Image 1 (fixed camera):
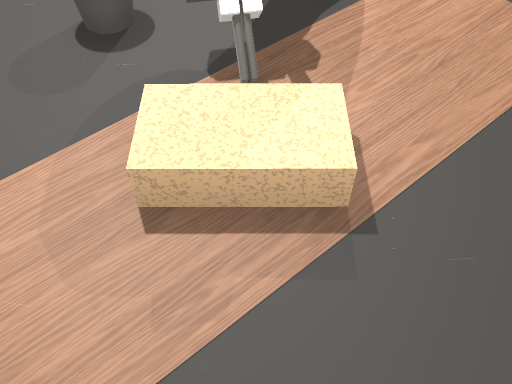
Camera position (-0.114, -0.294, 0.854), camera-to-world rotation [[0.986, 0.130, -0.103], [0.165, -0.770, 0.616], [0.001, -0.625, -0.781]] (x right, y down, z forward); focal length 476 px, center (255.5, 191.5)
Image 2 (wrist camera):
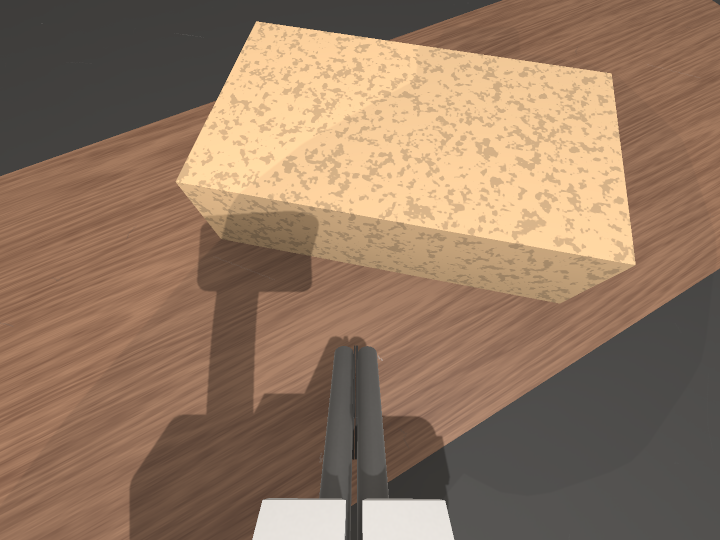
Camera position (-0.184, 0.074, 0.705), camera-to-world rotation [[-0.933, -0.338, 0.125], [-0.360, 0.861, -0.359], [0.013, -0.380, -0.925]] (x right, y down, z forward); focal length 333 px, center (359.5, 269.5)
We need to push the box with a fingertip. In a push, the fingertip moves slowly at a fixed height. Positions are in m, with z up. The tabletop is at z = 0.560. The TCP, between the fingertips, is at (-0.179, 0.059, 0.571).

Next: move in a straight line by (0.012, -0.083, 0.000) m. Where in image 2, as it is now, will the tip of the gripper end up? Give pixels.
(395, 188)

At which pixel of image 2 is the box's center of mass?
(405, 160)

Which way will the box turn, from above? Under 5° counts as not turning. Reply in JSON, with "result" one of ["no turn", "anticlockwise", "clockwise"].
{"result": "no turn"}
